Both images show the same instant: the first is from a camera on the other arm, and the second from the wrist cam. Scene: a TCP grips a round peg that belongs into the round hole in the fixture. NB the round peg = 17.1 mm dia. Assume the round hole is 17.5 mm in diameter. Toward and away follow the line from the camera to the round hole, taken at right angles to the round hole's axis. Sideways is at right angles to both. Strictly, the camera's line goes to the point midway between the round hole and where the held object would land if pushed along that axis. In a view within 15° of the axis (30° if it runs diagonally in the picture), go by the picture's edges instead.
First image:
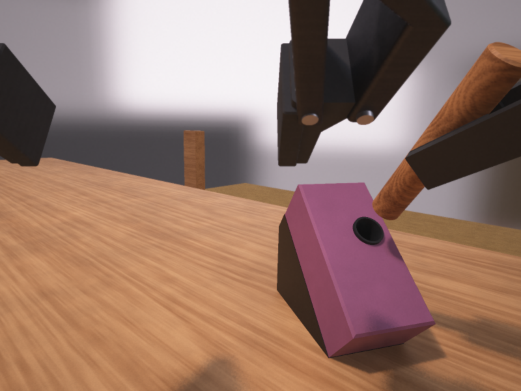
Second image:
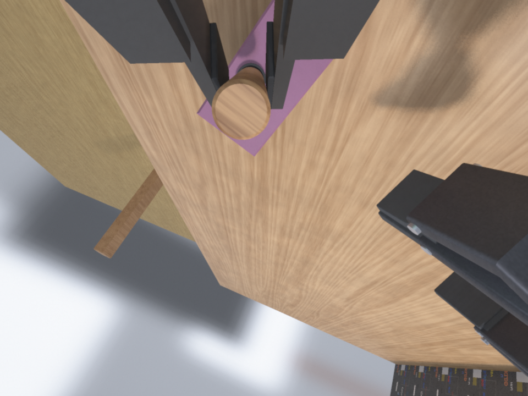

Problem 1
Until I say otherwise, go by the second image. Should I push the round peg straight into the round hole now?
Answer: Yes. It's lined up and straight, so slide it straight in.
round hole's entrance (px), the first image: (369, 229)
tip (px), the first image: (384, 209)
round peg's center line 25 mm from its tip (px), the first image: (406, 182)
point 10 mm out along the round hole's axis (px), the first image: (376, 220)
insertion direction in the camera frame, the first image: [-0.21, 0.62, 0.75]
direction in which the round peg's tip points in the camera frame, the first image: [-0.21, 0.62, 0.76]
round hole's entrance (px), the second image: (250, 79)
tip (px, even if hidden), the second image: (250, 82)
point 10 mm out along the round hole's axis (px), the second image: (250, 80)
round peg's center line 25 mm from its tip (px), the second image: (248, 86)
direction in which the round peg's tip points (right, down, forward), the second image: [-0.02, -0.45, 0.89]
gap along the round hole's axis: 22 mm
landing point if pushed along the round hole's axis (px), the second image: (250, 79)
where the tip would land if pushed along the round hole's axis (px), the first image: (369, 229)
